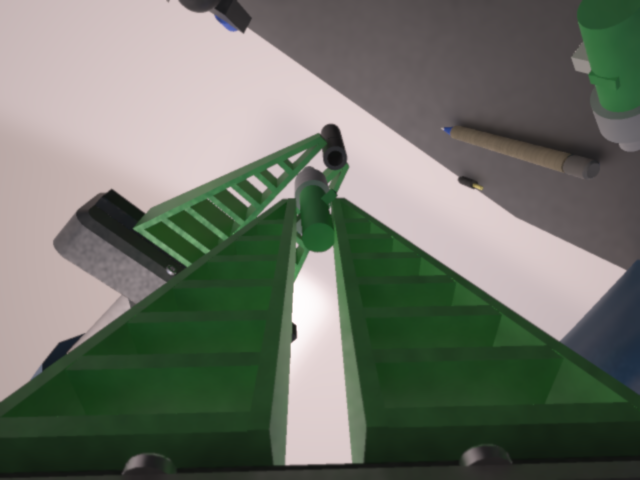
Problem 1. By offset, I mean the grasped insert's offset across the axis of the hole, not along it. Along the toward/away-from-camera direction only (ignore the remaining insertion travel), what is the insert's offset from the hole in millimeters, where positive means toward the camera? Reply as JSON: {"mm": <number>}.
{"mm": -2}

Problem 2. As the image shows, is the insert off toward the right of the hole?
No

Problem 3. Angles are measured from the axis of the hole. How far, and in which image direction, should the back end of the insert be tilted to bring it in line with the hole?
3° to the left

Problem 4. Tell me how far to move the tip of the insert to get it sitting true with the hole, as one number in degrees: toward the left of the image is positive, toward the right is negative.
-3°

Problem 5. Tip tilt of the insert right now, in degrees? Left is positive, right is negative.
+3°
